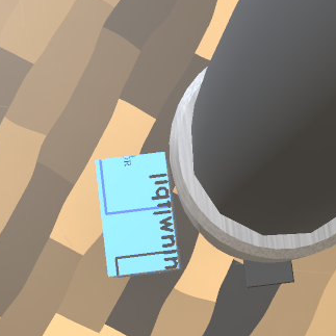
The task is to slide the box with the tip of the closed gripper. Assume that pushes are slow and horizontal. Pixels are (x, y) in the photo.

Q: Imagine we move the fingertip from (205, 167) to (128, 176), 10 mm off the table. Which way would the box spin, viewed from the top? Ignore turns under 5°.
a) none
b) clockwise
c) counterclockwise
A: c

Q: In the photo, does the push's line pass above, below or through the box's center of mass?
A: Above it

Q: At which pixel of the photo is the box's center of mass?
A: (141, 218)
